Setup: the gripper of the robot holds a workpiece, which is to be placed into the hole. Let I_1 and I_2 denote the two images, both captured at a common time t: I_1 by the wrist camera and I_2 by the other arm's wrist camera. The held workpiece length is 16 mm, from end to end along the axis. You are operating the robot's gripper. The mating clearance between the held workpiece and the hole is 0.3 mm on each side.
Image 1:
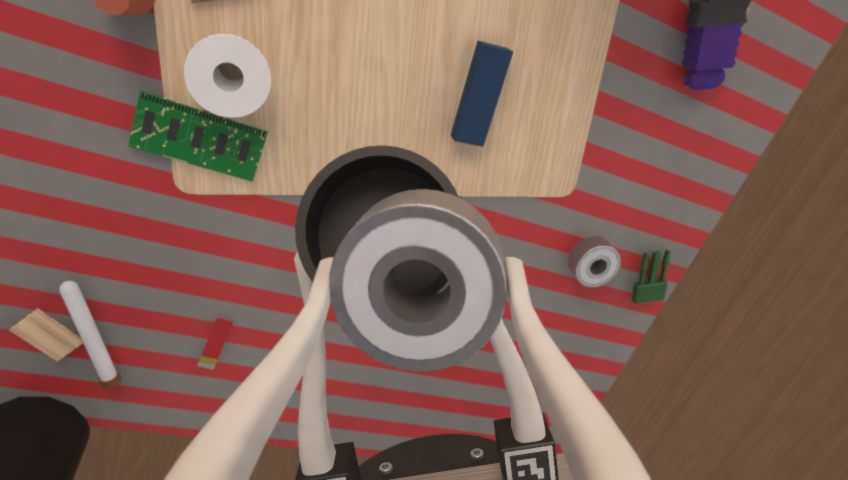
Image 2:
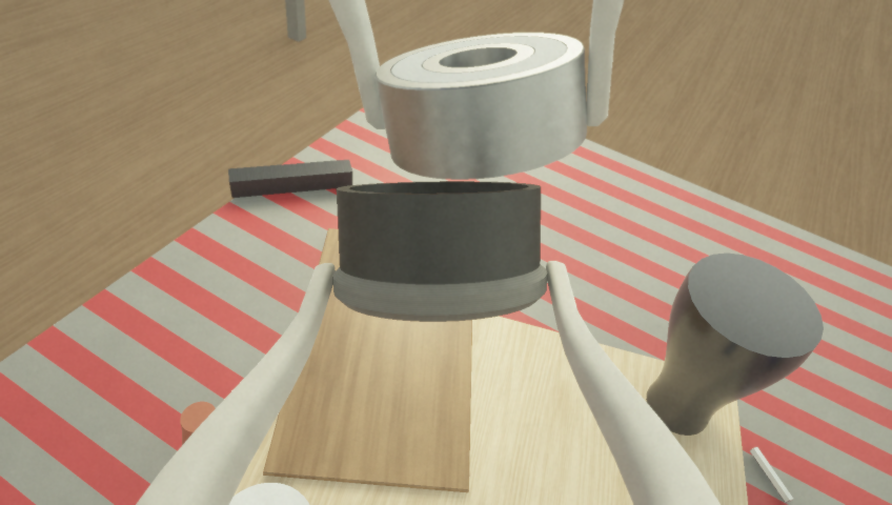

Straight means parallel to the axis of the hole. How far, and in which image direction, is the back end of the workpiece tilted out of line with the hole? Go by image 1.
3.8° to the left
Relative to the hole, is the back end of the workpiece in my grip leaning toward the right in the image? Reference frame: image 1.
No
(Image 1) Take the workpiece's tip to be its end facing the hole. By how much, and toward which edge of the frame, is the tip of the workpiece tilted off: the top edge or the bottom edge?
21.2° toward the top edge
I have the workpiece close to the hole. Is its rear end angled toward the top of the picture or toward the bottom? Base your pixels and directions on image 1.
Bottom
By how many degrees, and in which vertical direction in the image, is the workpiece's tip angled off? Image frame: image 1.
21.2° up
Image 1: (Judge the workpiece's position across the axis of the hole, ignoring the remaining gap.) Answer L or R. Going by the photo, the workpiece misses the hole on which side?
R
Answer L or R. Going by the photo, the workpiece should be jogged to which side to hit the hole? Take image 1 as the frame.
L
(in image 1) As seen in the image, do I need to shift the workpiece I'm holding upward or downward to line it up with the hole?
upward
